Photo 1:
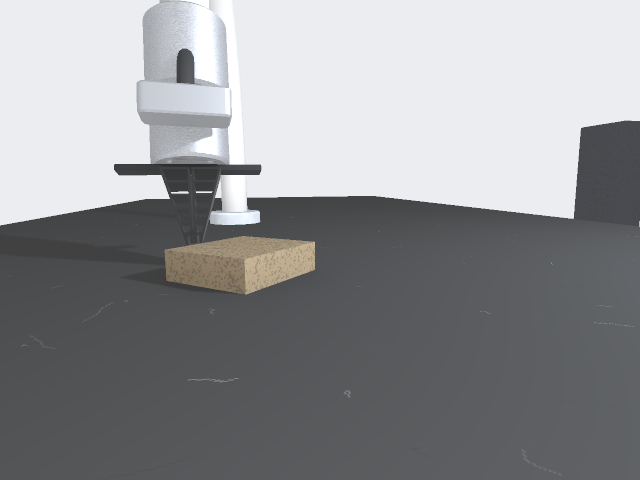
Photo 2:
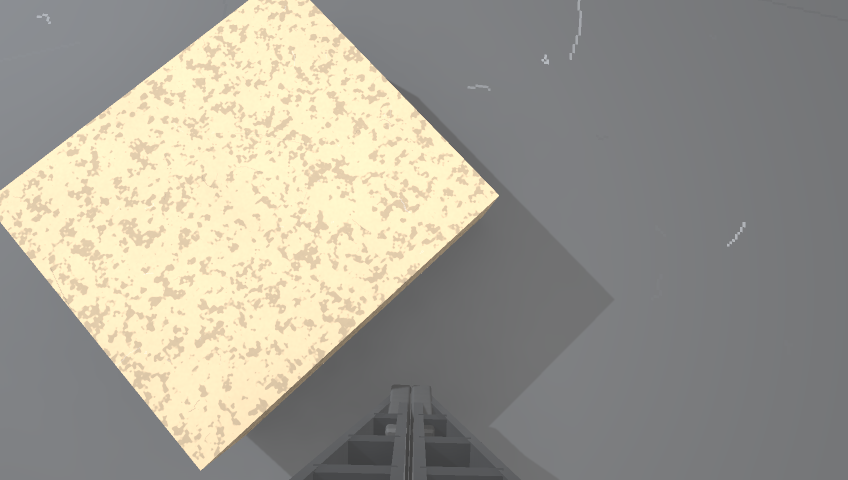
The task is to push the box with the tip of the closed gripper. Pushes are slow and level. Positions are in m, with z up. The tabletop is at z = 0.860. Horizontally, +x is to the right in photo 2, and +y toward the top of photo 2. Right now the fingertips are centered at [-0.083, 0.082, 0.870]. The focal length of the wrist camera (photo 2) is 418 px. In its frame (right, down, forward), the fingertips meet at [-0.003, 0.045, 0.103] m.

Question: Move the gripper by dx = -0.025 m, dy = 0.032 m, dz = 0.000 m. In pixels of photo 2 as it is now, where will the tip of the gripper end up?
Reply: [314, 291]

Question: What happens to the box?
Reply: It slides along with almost no turn.
